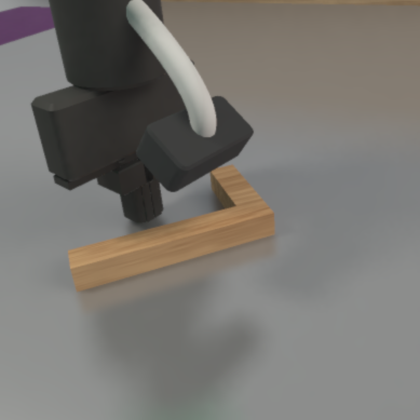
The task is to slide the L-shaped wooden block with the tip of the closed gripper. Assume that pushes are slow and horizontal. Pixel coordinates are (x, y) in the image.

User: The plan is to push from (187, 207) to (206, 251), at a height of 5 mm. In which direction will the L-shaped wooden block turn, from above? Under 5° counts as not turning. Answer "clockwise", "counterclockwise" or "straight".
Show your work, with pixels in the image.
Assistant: In the image, it goes mostly down.
The center of mass is at (197, 225).
The push's line passes through the center of mass.
Pushing down, through the center of mass, slides it with almost no turn.
Answer: straight
